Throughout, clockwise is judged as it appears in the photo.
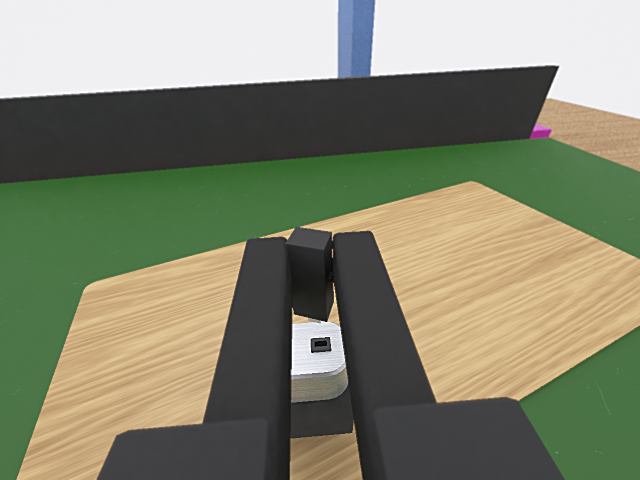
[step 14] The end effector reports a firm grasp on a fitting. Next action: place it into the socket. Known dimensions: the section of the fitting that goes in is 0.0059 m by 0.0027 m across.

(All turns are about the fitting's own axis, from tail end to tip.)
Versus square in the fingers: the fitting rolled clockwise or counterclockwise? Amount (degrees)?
21° clockwise
